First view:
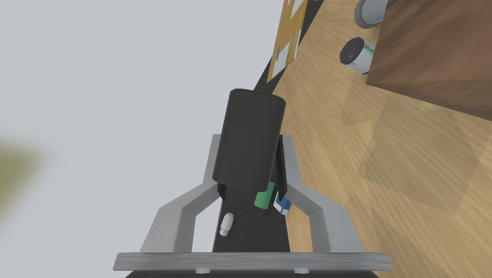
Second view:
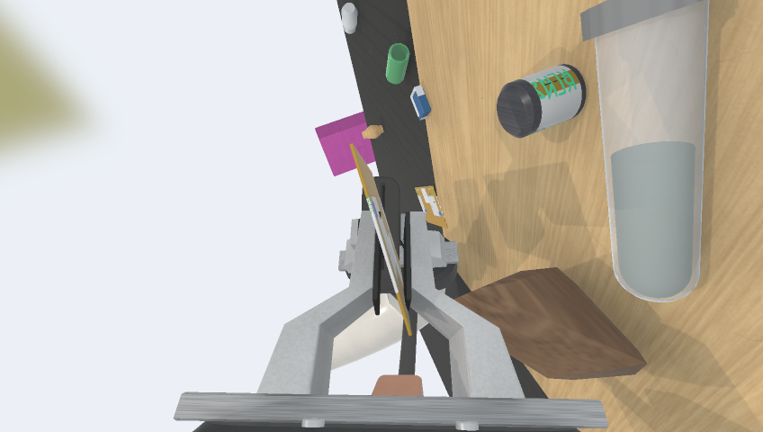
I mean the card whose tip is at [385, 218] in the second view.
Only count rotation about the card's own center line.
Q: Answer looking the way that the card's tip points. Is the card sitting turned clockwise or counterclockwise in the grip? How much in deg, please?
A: counterclockwise, 18°

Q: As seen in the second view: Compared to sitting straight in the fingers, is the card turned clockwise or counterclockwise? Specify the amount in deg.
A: counterclockwise, 18°
